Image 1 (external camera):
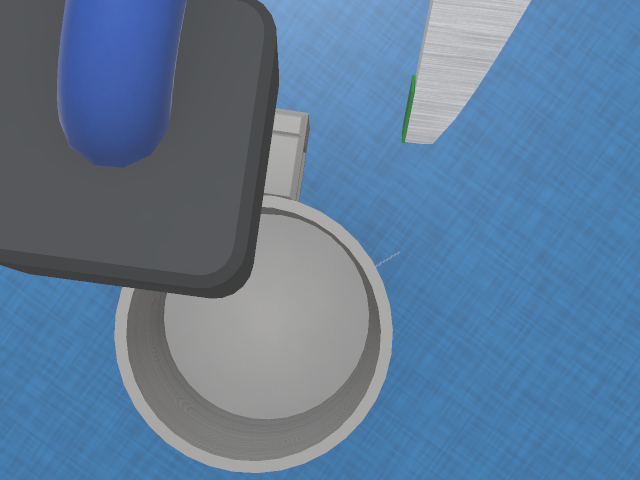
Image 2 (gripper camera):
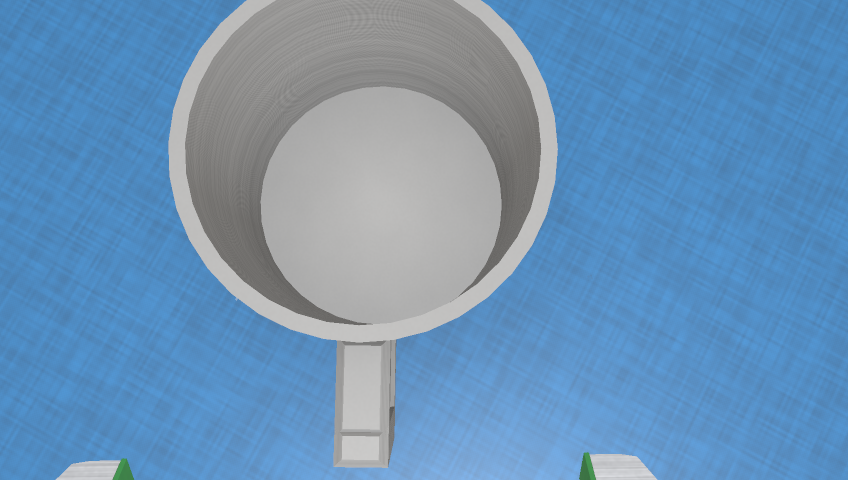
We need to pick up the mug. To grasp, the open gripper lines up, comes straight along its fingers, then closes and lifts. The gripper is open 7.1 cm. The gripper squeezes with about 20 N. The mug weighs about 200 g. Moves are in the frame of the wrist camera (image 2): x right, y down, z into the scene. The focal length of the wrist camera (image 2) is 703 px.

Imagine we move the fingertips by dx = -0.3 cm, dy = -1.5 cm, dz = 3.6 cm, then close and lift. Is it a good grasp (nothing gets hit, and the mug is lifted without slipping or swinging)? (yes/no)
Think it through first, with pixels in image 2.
Open fingertips: [186, 345] and [527, 341]
Their height above the table: 7.2 cm
Way in: clear.
The fingers overlap it by 0.2 cm from their tips.
They only catch its edge, so the first finger pushes it aside.
Answer: no

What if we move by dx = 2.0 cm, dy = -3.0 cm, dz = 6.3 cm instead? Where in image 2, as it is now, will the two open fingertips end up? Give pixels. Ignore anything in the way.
[320, 267] and [606, 264]

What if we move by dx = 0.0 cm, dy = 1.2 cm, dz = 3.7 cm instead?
[205, 467] and [541, 462]
